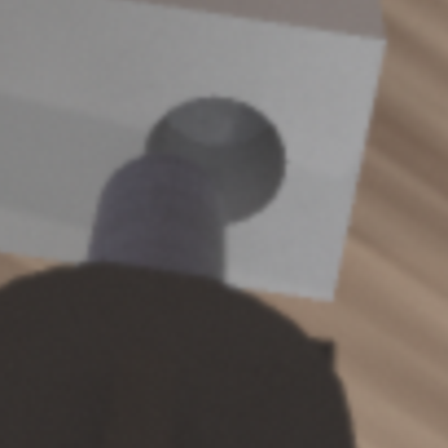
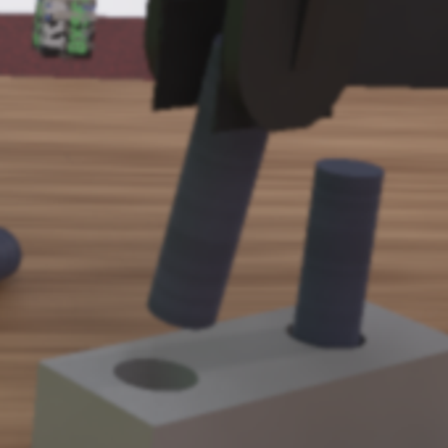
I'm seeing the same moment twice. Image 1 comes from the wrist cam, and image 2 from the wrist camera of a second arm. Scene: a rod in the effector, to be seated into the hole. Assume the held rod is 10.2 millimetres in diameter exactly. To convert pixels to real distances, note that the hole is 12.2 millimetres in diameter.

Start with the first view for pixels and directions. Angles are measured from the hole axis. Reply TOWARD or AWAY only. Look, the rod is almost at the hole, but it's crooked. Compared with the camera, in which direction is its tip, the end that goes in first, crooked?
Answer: AWAY

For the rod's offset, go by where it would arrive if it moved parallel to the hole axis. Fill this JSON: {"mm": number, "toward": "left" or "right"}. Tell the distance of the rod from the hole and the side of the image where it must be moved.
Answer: {"mm": 3.9, "toward": "right"}

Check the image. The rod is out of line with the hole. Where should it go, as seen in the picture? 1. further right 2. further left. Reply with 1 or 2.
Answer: 1
